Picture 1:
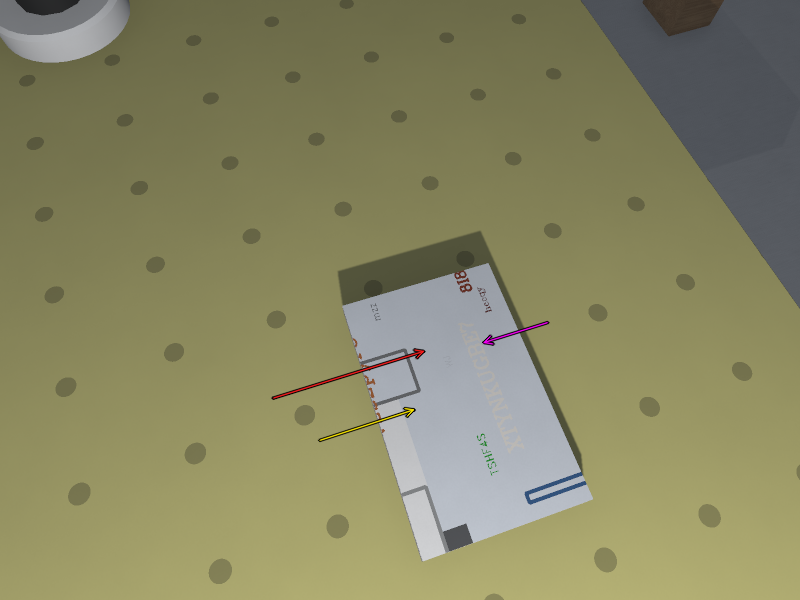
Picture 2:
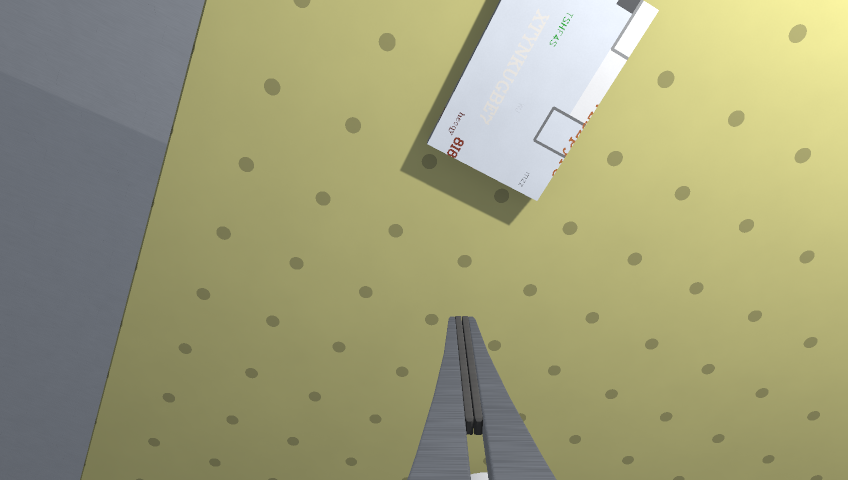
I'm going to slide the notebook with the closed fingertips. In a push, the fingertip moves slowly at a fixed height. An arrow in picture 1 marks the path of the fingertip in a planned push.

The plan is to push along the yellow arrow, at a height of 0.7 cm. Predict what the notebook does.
It slides along with almost no turn.
